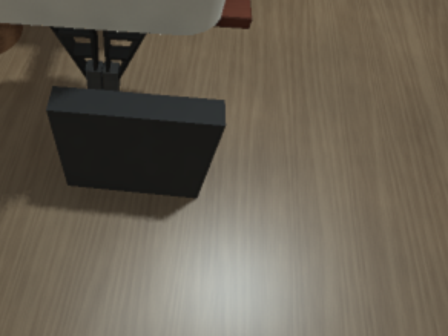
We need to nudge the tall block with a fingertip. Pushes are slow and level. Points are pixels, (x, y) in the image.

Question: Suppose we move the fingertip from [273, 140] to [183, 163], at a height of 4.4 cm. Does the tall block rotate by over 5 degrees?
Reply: Yes.
